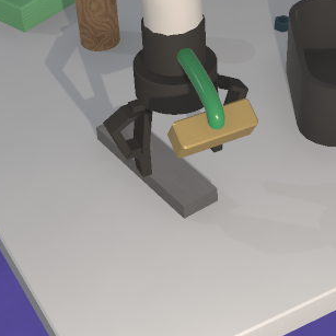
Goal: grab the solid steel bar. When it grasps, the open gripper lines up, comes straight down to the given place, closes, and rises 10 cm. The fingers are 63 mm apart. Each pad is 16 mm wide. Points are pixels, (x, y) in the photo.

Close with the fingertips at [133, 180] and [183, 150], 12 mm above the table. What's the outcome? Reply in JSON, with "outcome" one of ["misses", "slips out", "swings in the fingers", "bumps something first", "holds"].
{"outcome": "holds"}
